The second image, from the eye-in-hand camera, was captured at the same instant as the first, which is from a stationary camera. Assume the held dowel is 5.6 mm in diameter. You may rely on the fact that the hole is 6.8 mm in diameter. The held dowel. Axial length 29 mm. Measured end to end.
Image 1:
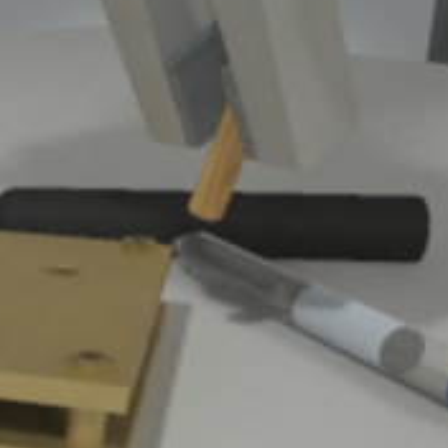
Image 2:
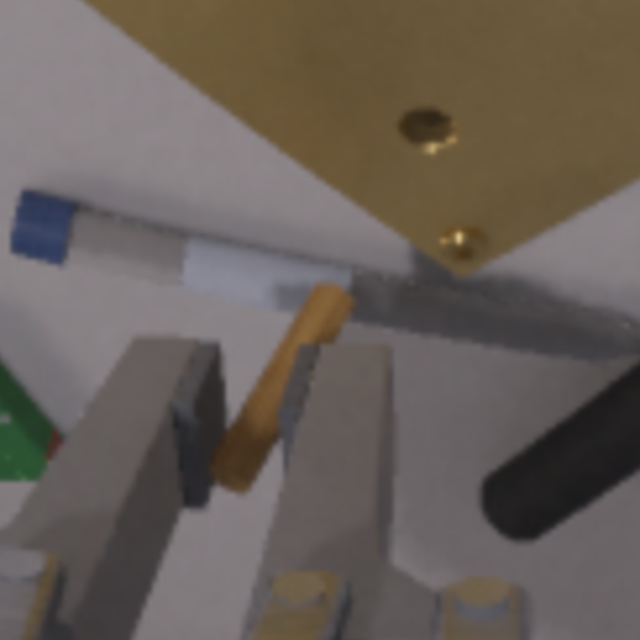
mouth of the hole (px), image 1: (60, 270)
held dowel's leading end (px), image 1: (205, 211)
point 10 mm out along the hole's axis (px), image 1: (64, 213)
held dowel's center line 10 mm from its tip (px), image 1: (225, 159)
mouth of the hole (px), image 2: (426, 129)
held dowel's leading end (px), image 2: (333, 297)
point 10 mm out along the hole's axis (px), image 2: (423, 192)
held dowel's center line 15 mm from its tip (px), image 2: (281, 387)
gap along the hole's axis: 10.7 mm
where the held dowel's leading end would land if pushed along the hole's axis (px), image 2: (340, 231)
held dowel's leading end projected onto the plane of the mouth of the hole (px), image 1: (199, 272)
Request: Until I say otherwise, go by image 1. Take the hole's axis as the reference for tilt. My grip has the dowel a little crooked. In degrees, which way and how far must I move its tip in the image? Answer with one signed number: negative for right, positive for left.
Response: -12°
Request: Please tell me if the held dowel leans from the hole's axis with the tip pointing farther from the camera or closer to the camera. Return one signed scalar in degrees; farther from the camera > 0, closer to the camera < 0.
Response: 16
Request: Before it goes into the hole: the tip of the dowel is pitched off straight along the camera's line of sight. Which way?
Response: Away from the lens
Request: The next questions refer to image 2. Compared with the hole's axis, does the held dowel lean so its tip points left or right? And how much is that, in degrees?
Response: 20 deg right
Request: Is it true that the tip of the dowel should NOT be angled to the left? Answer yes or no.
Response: no
